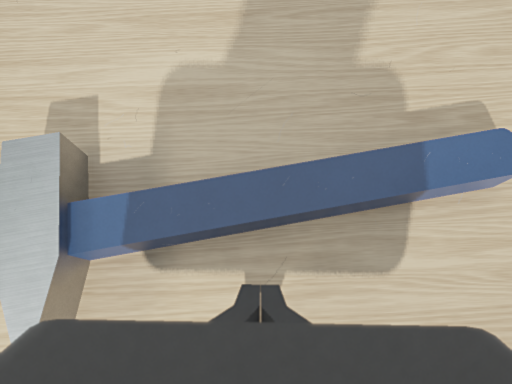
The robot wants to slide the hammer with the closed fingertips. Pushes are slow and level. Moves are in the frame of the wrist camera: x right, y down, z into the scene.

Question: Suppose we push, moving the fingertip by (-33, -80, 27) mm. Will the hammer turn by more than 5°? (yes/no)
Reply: yes
